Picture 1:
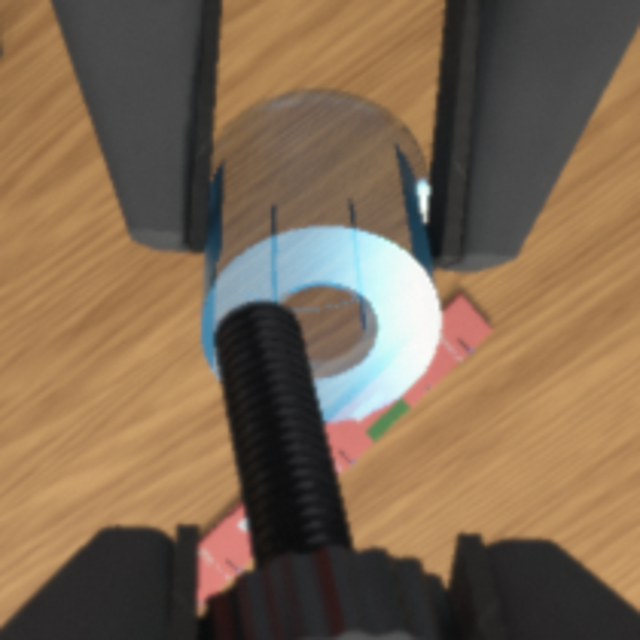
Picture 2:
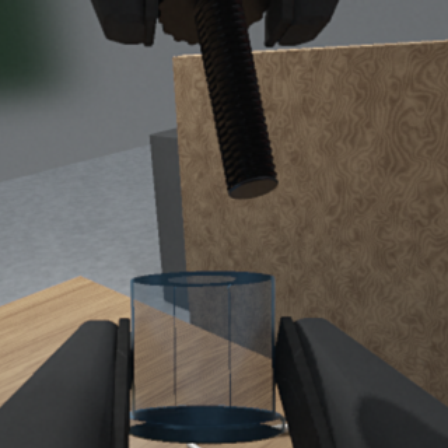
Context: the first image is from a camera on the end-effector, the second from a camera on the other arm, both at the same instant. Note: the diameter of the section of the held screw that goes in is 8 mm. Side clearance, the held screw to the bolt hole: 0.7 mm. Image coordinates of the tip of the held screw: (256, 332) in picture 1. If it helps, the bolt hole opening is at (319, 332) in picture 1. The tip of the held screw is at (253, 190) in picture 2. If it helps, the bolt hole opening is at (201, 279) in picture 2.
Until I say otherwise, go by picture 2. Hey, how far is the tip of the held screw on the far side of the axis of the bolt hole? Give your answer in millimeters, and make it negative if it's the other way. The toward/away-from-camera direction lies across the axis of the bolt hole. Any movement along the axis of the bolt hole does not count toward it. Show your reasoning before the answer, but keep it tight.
Picture 2: tip at (253, 190), bolt hole at (201, 279)
Picture 1: tip at (256, 332), bolt hole at (319, 332)
Let g be the gap along the axis, d the offset away from picture 2's camera, and s the offset to the right in picture 2
s ≈ 8.3 mm
In picture 2 it looks 13.4 mm out along the axis: 0.99 g - 0.11 d = 13.4
In picture 1 it looks -0.4 mm out along the axis: 0.59 g + 0.77 d - 0.25 s = -0.4
Solving: g = 12.7 mm, d = -7.6 mm
Answer: -7.6
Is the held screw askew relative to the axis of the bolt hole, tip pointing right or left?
Right
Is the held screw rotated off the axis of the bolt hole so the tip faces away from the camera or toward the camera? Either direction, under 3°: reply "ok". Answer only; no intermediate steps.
Toward
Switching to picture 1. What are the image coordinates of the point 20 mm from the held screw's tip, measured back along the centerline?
(293, 508)
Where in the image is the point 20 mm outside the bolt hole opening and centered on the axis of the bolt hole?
(327, 466)
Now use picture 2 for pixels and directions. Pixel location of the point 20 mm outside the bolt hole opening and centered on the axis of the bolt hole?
(200, 160)
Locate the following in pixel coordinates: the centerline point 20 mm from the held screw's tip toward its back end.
(229, 68)
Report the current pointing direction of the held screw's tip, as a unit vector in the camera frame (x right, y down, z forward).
[0.16, 0.98, -0.11]
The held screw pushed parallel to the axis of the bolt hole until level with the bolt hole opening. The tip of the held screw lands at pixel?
(254, 273)
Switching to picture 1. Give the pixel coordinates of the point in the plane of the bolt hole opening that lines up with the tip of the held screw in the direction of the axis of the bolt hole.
(256, 252)
